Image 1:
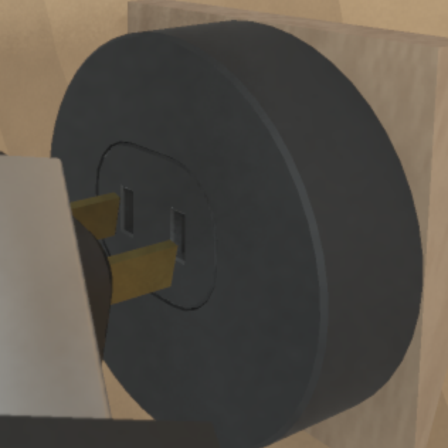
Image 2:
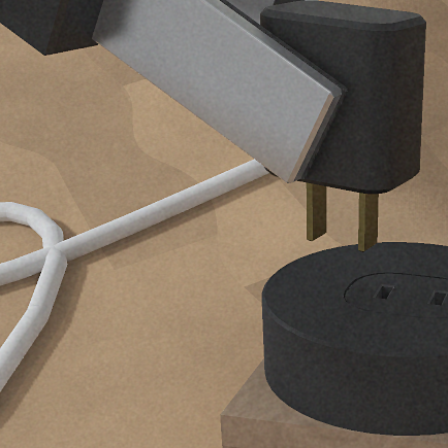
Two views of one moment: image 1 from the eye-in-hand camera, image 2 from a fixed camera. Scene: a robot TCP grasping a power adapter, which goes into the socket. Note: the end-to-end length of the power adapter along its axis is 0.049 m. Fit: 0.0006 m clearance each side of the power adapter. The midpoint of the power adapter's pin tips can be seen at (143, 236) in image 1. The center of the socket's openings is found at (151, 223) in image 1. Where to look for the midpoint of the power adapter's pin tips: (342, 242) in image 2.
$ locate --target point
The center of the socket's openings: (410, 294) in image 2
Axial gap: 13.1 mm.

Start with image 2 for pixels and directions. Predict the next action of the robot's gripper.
Turn the power adapter 13° counterclockwise, as seen from its rear end. Move the power adapter 15.6 mm right and 2.1 mm away from the camera. Then slide it straight in.
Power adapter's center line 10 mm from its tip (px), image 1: (82, 253)
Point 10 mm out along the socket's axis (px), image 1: (99, 236)
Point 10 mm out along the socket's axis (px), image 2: (412, 253)
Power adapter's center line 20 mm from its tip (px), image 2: (342, 154)
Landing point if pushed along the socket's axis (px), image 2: (342, 296)
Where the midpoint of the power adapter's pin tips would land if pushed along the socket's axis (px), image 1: (215, 217)
